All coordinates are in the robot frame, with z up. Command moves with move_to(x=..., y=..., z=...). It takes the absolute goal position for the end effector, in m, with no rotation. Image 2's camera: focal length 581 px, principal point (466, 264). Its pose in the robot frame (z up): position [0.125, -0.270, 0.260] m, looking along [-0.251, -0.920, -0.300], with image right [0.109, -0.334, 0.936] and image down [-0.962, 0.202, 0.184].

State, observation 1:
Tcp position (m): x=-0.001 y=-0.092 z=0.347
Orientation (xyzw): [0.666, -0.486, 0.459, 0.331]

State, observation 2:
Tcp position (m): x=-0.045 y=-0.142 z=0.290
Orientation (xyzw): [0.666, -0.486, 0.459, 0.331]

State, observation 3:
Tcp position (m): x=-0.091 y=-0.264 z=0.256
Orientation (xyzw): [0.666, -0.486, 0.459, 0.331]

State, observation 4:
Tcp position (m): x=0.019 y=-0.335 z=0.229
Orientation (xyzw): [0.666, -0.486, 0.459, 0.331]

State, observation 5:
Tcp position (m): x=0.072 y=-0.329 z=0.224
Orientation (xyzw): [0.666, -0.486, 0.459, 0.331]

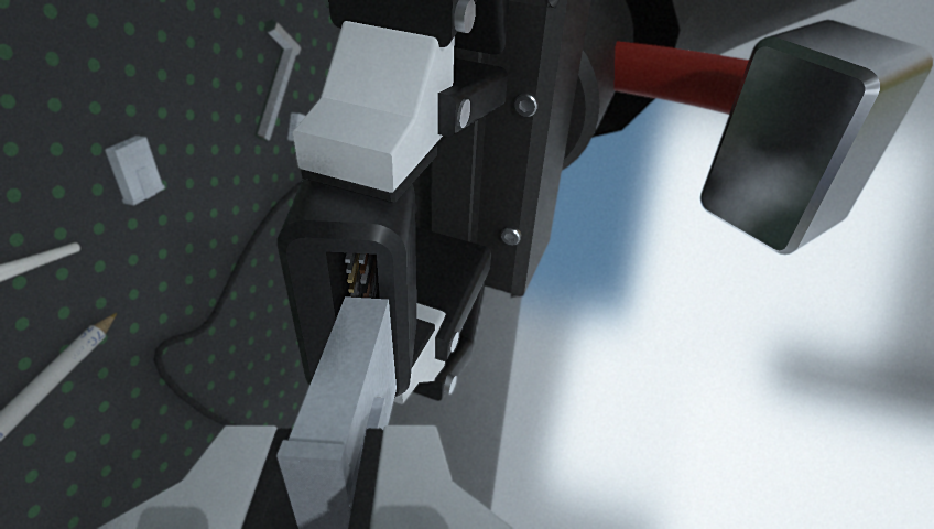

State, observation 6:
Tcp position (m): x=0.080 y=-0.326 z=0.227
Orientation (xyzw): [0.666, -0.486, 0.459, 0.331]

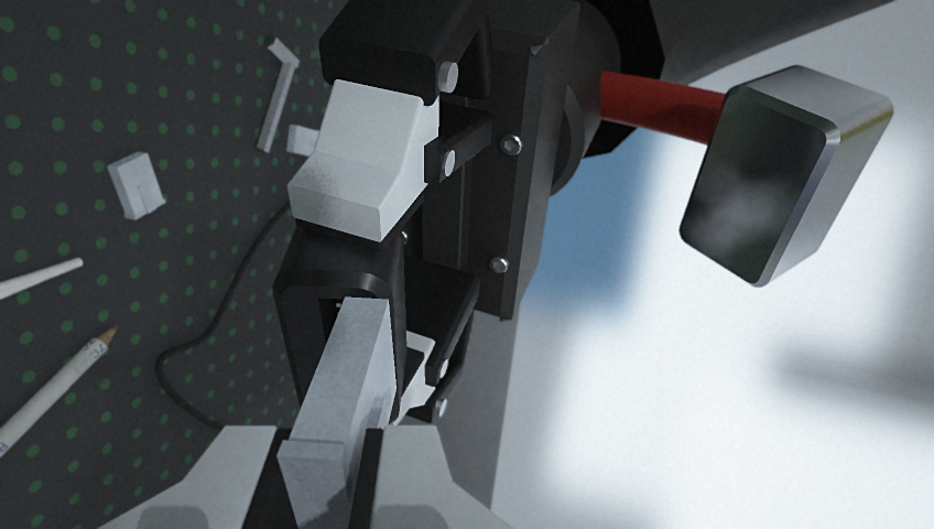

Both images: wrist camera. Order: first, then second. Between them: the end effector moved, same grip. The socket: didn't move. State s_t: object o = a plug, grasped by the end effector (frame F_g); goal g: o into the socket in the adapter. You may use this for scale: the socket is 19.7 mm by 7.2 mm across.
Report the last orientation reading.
[0.666, -0.486, 0.459, 0.331]
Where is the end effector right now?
x=0.080 y=-0.326 z=0.227
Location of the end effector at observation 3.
x=-0.091 y=-0.264 z=0.256
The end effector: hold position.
move_to(x=0.080, y=-0.326, z=0.227)
